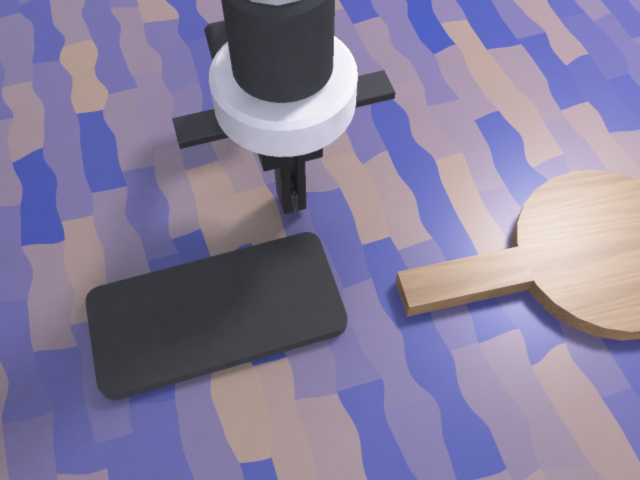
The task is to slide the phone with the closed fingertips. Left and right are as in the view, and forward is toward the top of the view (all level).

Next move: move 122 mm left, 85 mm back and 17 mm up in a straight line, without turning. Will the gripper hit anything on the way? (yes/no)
no
